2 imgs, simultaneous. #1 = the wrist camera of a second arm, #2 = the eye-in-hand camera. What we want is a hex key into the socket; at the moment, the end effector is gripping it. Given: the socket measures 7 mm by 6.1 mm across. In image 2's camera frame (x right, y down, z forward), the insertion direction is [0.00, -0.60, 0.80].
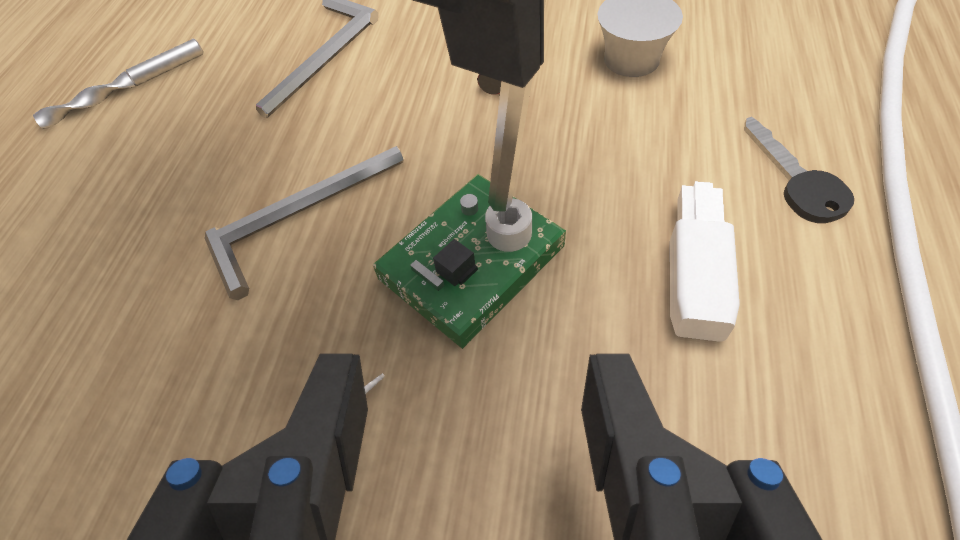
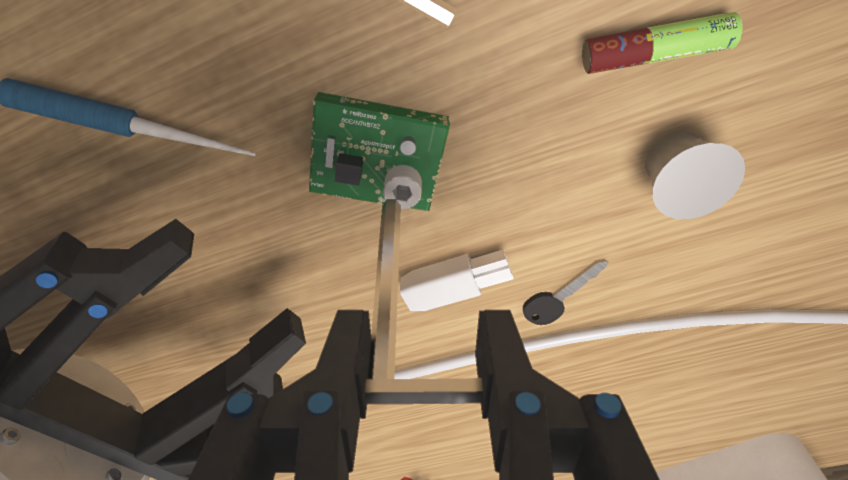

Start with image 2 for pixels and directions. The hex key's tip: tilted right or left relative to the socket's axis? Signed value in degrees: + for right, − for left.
-1.3
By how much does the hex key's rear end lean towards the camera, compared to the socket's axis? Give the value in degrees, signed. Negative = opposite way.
-7.4
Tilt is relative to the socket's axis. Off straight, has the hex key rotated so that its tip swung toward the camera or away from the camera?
Toward the camera
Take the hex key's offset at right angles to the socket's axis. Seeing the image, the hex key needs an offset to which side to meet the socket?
The right
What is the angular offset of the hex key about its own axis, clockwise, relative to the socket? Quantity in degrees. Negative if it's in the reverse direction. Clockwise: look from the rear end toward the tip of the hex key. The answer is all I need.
-11.0
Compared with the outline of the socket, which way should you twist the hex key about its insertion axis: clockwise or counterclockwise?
Twist it clockwise.
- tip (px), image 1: (499,203)
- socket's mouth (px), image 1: (508,215)
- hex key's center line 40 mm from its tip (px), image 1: (515,90)
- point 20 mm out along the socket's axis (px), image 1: (506,166)
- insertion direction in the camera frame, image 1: [0.07, 0.55, 0.83]
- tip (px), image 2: (391,204)
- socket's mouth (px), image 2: (402,193)
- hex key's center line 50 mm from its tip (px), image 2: (383,331)
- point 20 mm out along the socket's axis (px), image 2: (400,226)
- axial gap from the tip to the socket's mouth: 8.2 mm
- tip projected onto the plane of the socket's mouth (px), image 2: (392,192)
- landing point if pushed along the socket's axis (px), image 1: (500,222)
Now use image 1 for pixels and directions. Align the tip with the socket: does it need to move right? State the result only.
yes
